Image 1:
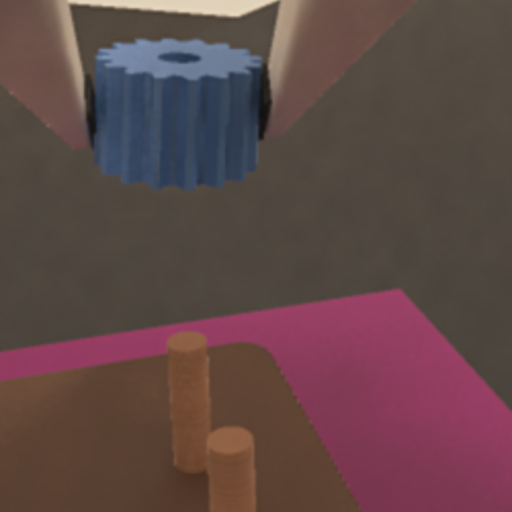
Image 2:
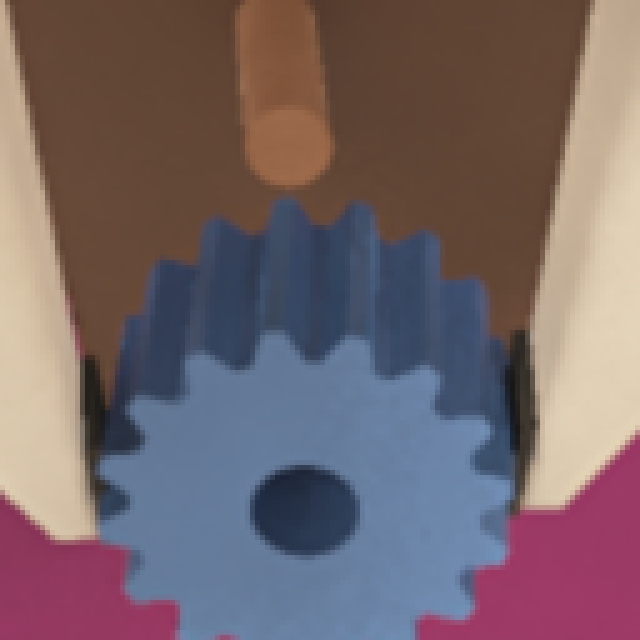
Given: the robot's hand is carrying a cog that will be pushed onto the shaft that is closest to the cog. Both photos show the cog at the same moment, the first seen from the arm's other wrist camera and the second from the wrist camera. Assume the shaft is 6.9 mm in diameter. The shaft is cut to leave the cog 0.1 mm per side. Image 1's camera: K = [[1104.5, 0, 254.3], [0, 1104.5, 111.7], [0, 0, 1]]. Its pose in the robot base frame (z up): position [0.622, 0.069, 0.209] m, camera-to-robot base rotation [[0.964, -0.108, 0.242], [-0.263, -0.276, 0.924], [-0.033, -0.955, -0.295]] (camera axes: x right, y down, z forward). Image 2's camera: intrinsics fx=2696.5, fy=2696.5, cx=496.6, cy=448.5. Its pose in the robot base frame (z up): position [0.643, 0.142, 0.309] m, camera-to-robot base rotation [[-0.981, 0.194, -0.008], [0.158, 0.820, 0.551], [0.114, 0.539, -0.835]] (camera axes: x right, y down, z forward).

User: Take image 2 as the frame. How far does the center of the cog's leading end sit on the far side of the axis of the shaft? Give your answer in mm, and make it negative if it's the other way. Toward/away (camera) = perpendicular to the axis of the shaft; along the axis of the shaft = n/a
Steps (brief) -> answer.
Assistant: Image 2: leading end at (313, 367), shaft at (289, 147)
Image 1: leading end at (175, 161), shaft at (186, 341)
Let g be the gap along the axis, d the offset away from image 2's camera, and s the offset to the right in image 2
s ≈ 0.0 mm
In image 2 it looks 15.3 mm out along the axis: 0.45 g + 0.9 d = 15.3
In image 1 it looks 29.2 mm out along the axis: 0.88 g + 0.48 d - 0.04 s = 29.2
Solving: g = 32.9 mm, d = 0.6 mm
Final answer: 0.6
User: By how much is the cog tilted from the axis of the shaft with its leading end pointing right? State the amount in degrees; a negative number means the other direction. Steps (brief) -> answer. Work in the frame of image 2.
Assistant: Leading end at (313, 367)
10 mm back along its center line: (309, 445)
If it were straight, that would be at (322, 445)
The difference has a component of 13.5 px left
At about 15.05 px/mm, that's 13.5 / 15.05 = 0.9 mm
Its tail end leans asin(0.9 / 10) = 5° that way, so its leading end points right
Final answer: 5
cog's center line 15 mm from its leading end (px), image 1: (179, 74)
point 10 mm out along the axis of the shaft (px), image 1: (183, 289)
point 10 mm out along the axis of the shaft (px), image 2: (295, 205)
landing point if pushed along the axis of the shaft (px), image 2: (290, 156)
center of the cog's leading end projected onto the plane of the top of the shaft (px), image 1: (186, 339)
